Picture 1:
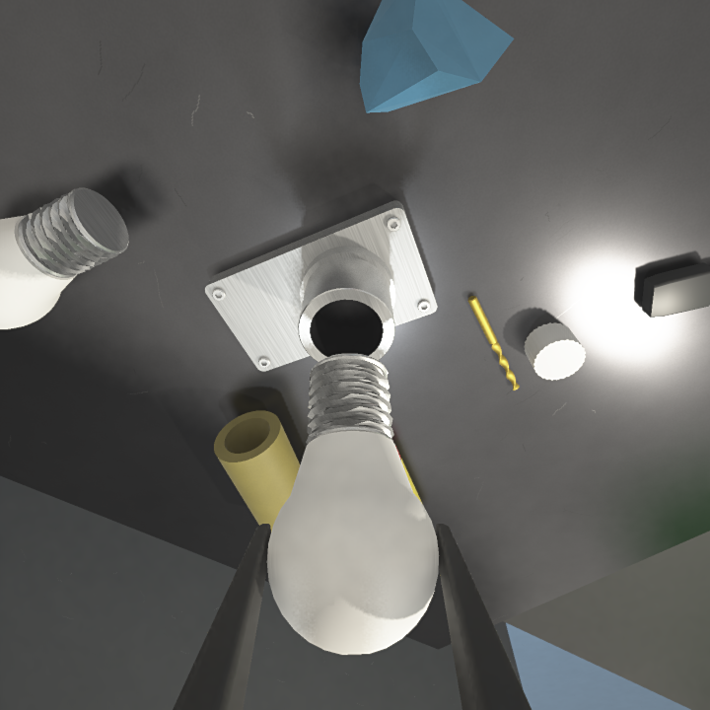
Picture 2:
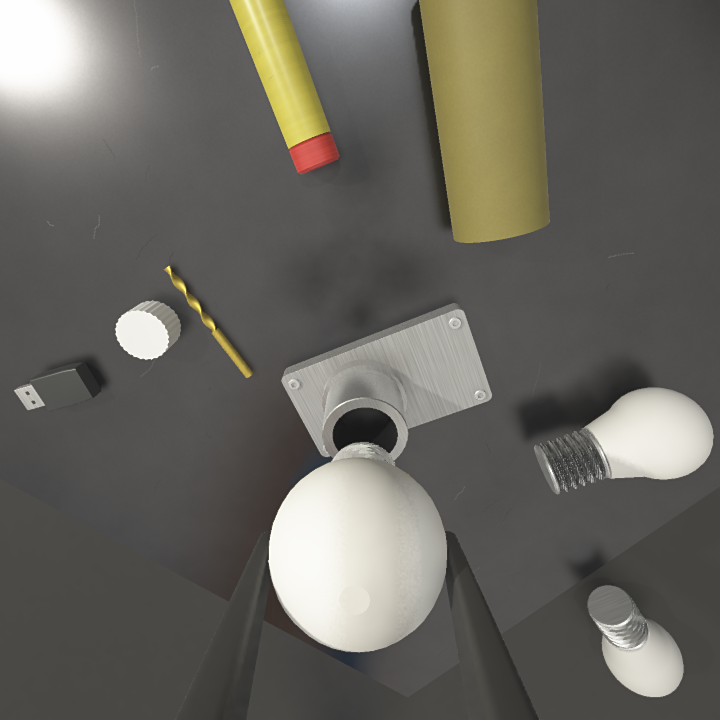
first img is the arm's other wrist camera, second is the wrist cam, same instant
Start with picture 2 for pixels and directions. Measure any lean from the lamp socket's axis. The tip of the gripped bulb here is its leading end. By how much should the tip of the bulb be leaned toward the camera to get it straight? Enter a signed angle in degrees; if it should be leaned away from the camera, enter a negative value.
20°
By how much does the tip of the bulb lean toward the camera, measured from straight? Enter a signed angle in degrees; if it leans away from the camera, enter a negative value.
-20°
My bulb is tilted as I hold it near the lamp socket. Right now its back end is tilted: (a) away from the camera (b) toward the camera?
b
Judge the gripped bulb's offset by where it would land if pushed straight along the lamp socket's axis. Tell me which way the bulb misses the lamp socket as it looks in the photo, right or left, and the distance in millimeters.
Left, 1.1 millimeters
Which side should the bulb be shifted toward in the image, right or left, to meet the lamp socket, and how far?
Right, 1.1 mm
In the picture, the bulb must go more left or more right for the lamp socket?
More right
